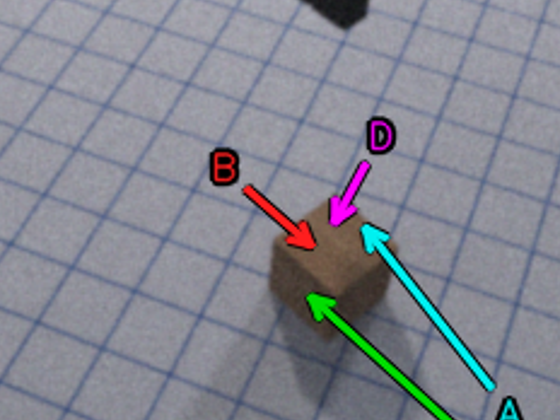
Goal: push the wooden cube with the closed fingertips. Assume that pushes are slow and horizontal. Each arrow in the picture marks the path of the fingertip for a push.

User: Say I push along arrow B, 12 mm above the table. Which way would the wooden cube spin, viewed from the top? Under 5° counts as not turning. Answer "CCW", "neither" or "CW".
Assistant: neither
